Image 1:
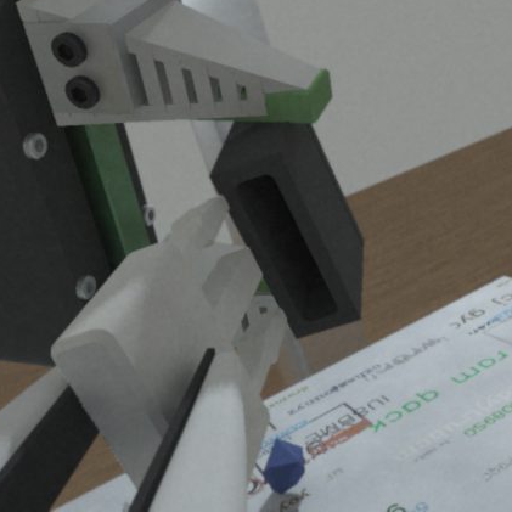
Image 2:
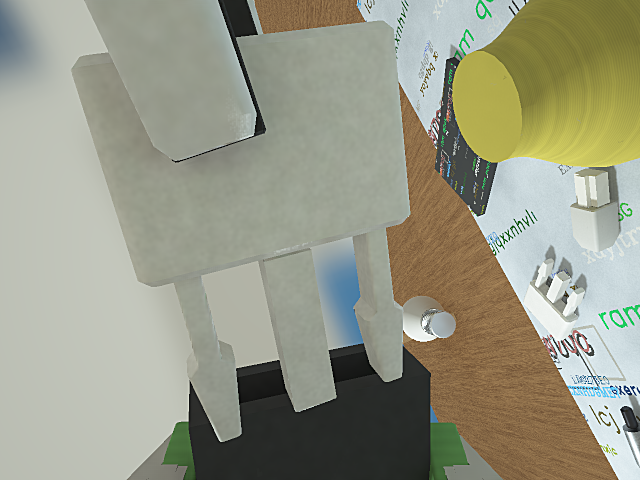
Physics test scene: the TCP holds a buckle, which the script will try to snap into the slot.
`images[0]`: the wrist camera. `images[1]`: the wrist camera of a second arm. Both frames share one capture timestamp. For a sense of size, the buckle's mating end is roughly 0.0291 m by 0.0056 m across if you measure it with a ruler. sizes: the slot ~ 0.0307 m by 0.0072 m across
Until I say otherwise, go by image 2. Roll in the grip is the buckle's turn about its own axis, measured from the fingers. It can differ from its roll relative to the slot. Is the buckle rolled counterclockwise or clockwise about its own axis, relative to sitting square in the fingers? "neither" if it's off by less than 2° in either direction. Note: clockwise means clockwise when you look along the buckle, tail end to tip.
Counterclockwise

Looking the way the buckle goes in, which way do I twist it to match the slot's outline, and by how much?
Clockwise, 2.1°

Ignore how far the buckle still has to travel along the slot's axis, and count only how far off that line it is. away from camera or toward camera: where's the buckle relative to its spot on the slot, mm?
toward camera, 8 mm

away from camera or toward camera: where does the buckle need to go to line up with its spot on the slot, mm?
away from camera, 8 mm

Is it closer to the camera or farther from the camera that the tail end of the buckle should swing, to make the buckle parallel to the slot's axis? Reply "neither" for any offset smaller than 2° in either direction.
Farther

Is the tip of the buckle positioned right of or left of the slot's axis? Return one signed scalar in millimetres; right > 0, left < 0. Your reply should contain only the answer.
0

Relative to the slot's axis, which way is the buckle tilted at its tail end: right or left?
Left

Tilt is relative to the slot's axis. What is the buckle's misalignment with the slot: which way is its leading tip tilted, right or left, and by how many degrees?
Right, 5.7 degrees
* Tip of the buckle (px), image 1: (242, 264)
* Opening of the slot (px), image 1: (288, 251)
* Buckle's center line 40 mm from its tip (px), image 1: (159, 420)
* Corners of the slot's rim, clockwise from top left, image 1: (231, 185), (271, 172), (340, 312), (304, 323)
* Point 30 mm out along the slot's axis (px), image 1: (264, 370)
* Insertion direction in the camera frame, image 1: [0.01, -0.44, 0.90]
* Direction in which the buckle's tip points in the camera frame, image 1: [0.09, -0.36, 0.93]
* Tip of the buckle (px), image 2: (310, 395)
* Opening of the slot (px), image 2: (307, 375)
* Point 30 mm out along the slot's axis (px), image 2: (293, 187)
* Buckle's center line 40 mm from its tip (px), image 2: (252, 97)
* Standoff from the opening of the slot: 2 mm
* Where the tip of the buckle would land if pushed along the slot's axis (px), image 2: (311, 406)
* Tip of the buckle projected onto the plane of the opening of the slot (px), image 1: (243, 258)

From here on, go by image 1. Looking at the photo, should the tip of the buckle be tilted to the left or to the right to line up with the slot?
To the left.

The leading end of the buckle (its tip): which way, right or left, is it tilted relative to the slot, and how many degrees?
Right, 6.1°
